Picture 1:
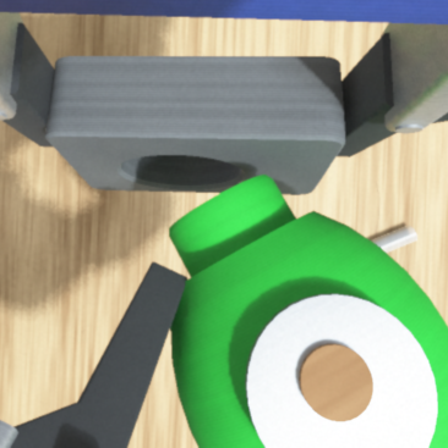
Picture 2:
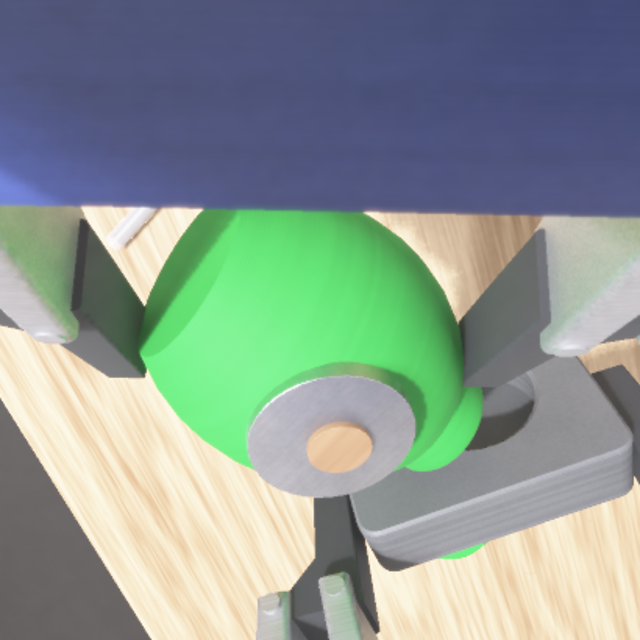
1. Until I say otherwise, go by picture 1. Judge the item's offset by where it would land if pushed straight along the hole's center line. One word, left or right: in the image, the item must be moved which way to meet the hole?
left
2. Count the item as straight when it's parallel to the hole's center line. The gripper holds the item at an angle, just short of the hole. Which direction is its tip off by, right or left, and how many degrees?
Left, 30.7 degrees
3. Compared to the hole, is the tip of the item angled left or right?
Left.
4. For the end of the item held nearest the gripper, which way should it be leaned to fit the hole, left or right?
left
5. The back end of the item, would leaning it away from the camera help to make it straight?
No
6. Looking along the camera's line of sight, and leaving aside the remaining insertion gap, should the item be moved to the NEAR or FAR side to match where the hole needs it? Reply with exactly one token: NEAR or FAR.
FAR
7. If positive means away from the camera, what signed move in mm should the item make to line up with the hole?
+11.3 mm
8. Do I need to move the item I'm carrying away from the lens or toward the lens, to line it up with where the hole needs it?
I need to move it away from the lens.
